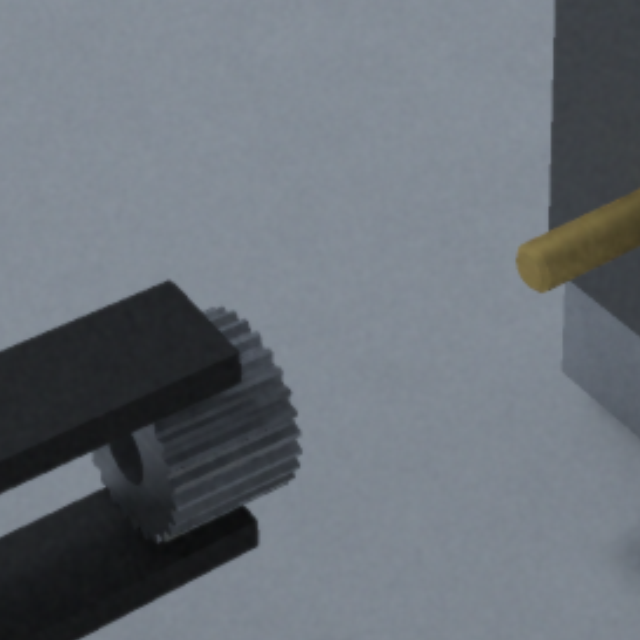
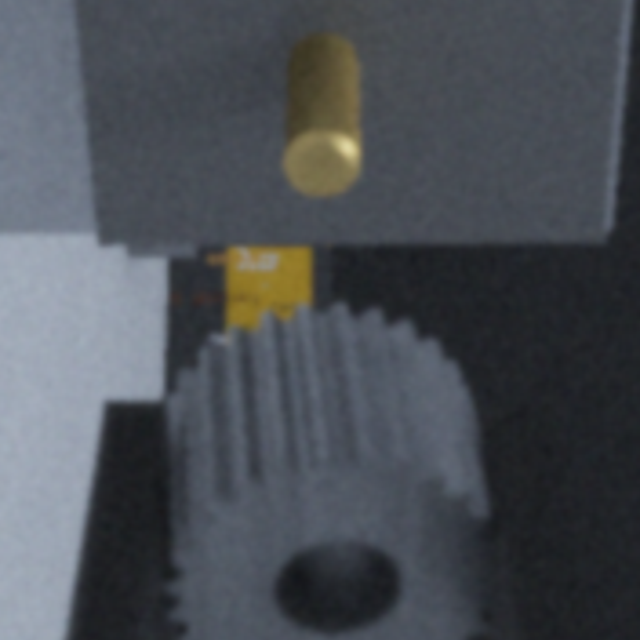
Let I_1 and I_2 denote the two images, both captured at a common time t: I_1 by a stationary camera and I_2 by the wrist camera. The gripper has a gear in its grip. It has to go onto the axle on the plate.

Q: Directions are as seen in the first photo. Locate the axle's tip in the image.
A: (528, 270)
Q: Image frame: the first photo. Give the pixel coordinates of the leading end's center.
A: (248, 396)
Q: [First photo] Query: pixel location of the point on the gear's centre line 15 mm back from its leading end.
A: (130, 447)
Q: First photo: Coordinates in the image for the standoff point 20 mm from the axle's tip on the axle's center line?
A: (394, 334)
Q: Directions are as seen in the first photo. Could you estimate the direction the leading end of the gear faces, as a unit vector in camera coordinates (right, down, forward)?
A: [0.77, -0.30, 0.56]
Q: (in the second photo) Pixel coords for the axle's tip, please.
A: (321, 168)
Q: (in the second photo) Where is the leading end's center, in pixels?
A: (317, 429)
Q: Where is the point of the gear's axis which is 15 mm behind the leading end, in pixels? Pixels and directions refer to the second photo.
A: (336, 580)
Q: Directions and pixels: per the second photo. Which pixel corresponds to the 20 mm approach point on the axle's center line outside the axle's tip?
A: (321, 294)
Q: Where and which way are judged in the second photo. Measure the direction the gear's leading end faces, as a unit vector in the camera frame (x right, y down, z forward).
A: [-0.09, -0.60, 0.79]
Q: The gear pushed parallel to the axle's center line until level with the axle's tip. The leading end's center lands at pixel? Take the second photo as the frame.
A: (319, 155)
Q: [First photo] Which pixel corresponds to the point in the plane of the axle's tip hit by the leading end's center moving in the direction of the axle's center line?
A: (522, 266)
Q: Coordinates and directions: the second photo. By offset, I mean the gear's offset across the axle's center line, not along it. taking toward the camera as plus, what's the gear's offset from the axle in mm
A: +1.3 mm
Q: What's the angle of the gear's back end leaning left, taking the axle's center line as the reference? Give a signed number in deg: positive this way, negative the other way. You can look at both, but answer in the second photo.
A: -5
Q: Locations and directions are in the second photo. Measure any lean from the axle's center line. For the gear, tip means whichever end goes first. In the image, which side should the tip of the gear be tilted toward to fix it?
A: Right
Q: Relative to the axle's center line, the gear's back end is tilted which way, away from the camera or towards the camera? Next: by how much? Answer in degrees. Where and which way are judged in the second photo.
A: Away, 2°
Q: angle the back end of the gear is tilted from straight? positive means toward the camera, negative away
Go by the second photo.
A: -2°
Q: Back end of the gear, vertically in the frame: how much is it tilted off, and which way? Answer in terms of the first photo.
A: 2°, up
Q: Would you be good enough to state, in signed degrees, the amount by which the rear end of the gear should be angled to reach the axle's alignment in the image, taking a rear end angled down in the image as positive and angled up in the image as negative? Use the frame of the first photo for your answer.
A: +2°
